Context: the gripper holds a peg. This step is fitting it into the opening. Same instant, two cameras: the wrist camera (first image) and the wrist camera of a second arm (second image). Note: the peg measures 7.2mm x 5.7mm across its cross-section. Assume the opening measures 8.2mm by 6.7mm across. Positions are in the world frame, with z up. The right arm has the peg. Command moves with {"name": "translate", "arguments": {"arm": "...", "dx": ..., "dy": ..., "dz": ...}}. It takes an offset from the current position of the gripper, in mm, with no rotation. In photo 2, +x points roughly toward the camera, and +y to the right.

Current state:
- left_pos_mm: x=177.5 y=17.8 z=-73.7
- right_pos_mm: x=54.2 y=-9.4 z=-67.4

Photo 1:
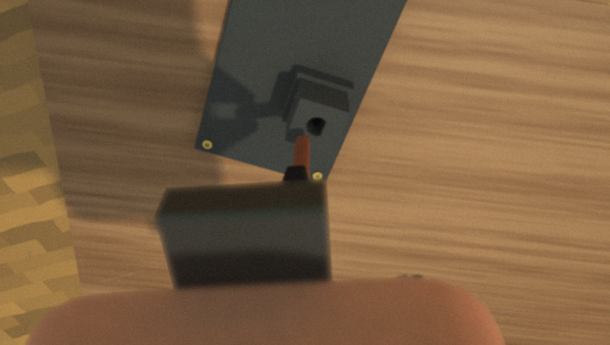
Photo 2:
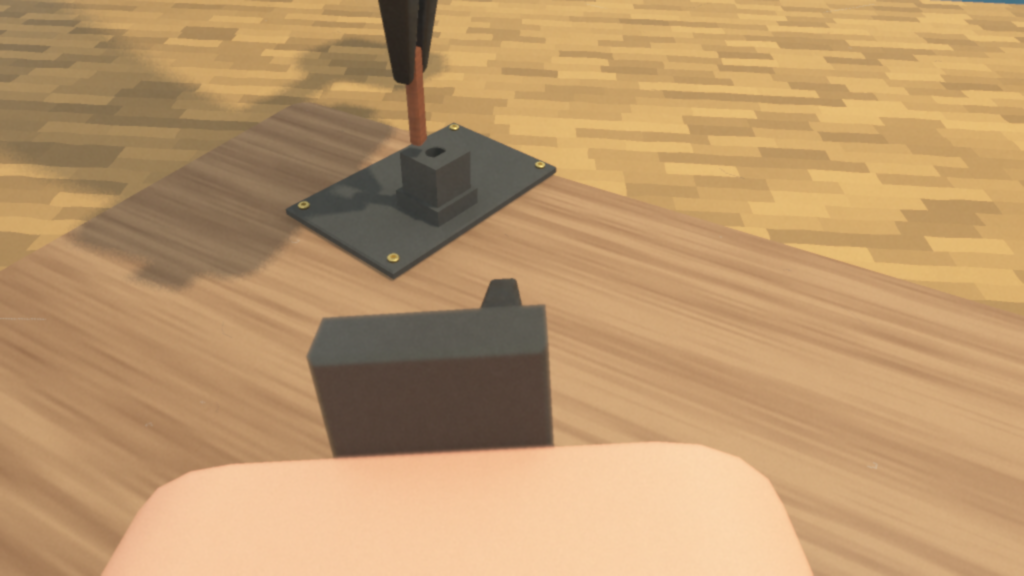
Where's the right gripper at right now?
x=54.2 y=-9.4 z=-67.4
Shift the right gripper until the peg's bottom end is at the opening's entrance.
{"name": "translate", "arguments": {"arm": "right", "dx": -1.5, "dy": 6.0, "dz": -5.6}}
